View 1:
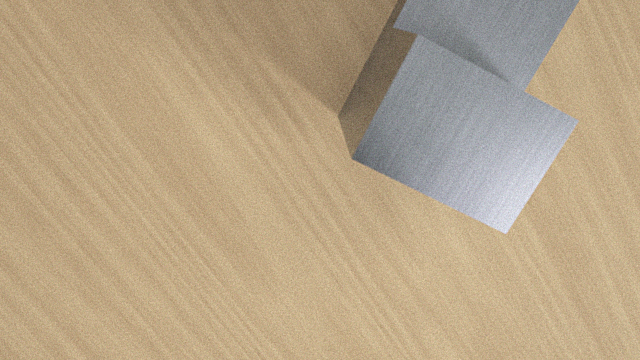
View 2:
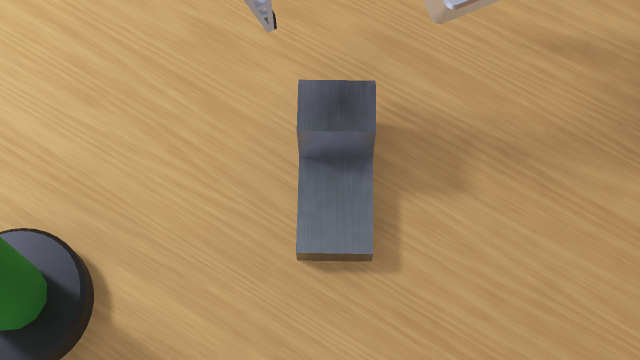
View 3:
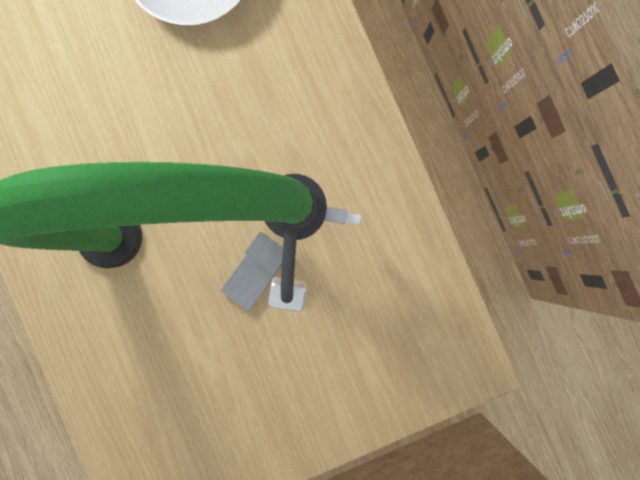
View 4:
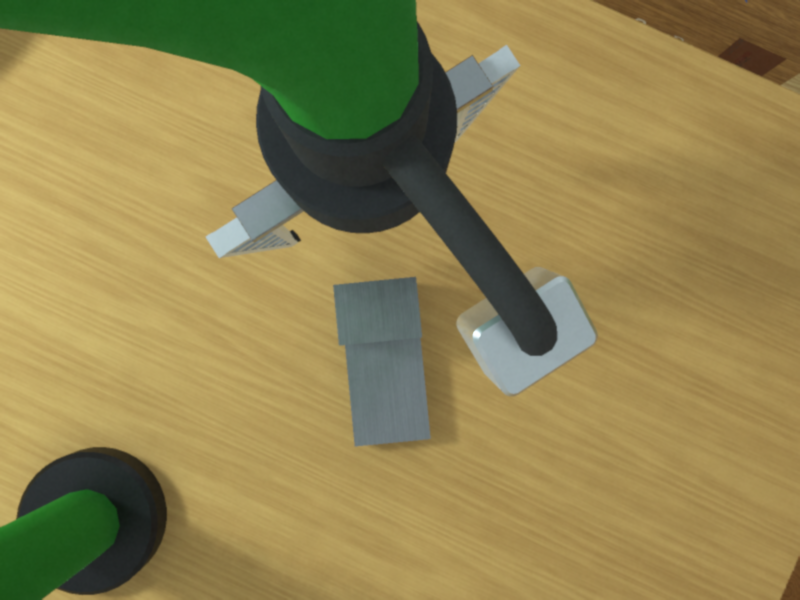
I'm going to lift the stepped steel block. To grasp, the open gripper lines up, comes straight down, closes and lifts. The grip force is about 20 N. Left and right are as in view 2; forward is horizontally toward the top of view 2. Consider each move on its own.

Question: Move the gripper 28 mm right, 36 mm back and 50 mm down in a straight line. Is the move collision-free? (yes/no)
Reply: no

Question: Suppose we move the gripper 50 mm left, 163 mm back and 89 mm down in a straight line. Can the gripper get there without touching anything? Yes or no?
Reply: No

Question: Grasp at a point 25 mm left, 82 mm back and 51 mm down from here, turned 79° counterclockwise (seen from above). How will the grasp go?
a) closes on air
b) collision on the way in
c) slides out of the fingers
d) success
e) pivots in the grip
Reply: c

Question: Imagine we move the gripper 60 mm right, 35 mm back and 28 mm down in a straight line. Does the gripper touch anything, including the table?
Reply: Yes

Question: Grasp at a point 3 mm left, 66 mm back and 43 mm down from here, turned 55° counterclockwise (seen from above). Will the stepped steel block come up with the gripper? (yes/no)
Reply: yes

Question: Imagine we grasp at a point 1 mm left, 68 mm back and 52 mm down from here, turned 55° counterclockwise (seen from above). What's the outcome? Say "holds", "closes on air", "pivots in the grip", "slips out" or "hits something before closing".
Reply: holds
